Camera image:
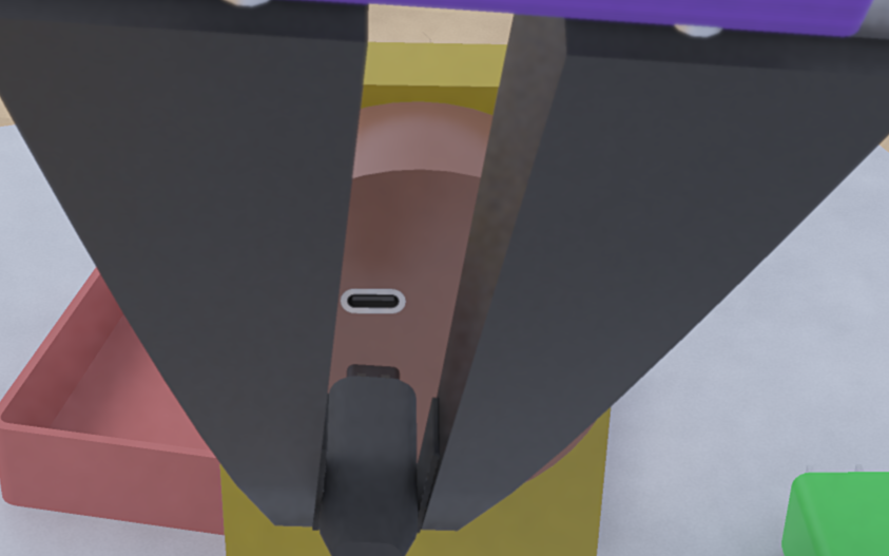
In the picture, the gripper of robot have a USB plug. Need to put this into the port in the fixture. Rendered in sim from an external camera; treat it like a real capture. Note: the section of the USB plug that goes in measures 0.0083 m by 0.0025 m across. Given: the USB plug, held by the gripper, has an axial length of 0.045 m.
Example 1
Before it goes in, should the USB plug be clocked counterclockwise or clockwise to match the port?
counterclockwise

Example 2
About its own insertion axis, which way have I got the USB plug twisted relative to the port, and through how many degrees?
Clockwise, through 4 degrees.

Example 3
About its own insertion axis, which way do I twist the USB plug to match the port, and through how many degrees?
Counterclockwise, through 4 degrees.

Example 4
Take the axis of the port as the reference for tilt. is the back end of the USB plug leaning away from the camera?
no

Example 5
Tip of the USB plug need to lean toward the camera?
Yes

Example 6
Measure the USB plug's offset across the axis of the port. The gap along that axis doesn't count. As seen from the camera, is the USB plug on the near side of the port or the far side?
far

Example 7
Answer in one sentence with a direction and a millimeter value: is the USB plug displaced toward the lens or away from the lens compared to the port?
It is displaced 3 mm away from the lens.
